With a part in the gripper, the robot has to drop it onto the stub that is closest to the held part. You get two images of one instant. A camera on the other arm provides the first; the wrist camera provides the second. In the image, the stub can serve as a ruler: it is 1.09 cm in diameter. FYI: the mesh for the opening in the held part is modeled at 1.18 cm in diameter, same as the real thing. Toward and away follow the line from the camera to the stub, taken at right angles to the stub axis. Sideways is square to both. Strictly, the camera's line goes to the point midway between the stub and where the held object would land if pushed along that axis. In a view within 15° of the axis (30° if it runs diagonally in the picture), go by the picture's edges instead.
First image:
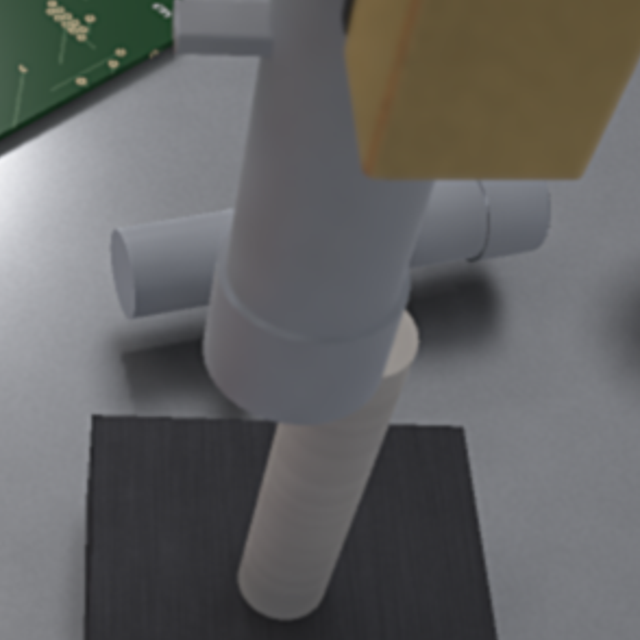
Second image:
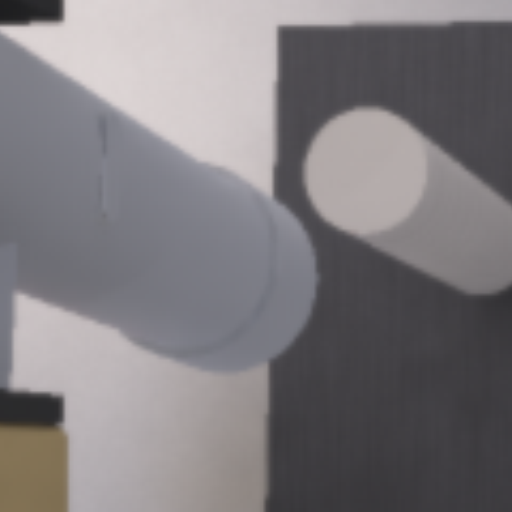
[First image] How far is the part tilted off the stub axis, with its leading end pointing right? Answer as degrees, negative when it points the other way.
1

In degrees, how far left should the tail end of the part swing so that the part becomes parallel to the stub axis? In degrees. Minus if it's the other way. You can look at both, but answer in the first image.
-1

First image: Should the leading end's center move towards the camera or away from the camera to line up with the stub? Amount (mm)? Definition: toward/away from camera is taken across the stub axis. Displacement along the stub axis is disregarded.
away, 13 mm

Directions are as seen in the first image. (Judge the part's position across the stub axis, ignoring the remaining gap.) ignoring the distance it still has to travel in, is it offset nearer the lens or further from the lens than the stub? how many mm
nearer the lens, 13 mm

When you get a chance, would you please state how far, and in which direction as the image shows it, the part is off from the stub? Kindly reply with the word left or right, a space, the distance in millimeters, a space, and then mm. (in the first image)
left 5 mm

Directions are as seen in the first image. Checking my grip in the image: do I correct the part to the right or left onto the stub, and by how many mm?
Right, 5 mm

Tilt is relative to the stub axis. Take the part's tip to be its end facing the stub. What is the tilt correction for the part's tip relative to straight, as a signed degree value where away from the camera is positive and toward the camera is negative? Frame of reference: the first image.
+3°

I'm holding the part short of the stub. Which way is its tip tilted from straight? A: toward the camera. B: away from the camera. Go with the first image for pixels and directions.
A
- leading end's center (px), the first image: (292, 356)
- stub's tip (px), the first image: (361, 333)
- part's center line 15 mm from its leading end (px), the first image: (323, 230)
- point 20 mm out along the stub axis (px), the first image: (409, 184)
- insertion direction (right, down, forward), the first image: [-0.03, 0.54, 0.84]
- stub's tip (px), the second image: (365, 171)
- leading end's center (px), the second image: (228, 280)
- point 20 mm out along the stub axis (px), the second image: (299, 128)
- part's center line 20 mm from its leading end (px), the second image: (140, 236)
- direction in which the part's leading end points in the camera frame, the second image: [0.19, 0.07, 0.98]
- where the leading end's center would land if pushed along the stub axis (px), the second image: (264, 293)
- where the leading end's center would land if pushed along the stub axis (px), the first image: (275, 421)
